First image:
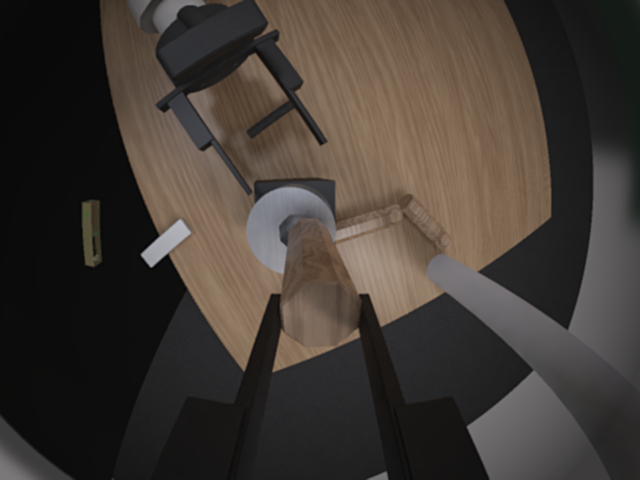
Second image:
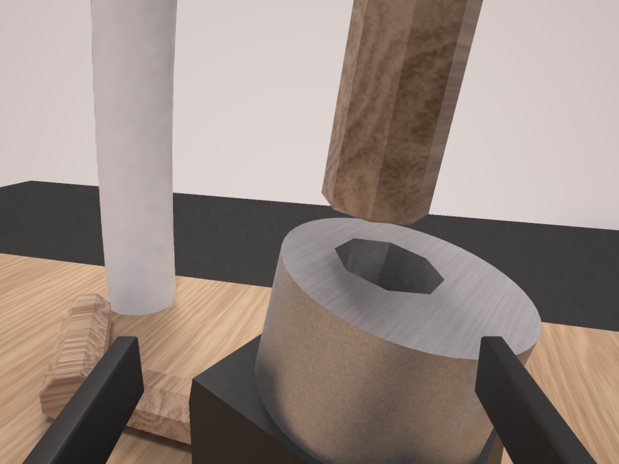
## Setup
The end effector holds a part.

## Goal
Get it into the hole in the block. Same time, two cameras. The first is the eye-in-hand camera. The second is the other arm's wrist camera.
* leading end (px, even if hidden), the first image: (308, 236)
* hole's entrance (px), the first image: (297, 232)
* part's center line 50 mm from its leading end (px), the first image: (312, 259)
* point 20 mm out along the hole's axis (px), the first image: (295, 239)
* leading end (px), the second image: (373, 206)
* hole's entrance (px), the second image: (389, 263)
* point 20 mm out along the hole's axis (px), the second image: (409, 203)
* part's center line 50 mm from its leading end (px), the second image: (411, 25)
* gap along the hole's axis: 15 mm
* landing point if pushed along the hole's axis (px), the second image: (360, 251)
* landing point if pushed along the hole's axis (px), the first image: (309, 231)
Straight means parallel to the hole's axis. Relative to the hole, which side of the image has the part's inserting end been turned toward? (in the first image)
Left
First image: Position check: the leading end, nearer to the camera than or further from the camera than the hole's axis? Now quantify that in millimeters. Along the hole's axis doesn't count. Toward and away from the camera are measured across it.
nearer, 3 mm
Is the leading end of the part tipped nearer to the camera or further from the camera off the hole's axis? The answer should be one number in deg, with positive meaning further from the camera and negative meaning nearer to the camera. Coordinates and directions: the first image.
1
